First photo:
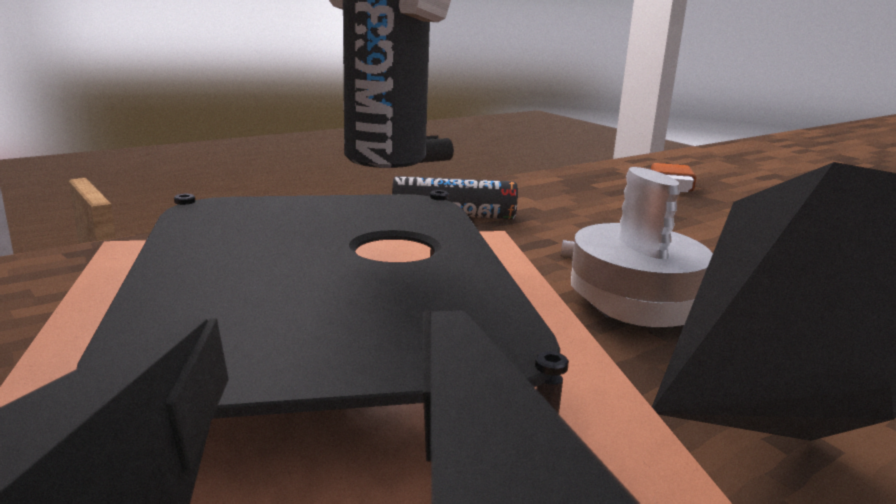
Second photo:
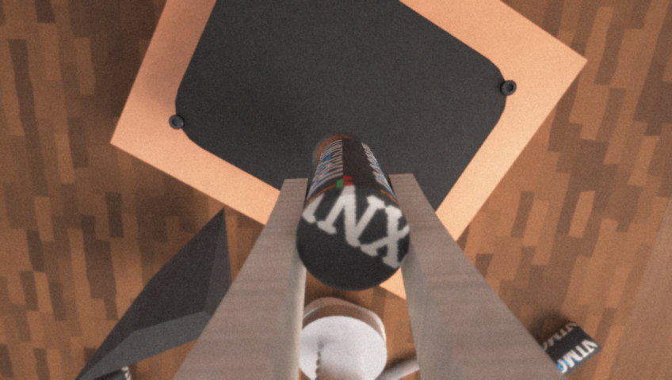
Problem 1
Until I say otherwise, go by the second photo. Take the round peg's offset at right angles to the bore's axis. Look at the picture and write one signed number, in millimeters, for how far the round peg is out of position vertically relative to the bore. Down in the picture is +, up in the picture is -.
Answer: -2.2 mm

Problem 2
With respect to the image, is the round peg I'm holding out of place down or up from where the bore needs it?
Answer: up

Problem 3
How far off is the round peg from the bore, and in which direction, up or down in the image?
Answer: 2.2 mm up

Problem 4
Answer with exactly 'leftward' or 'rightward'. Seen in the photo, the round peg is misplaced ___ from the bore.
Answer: rightward
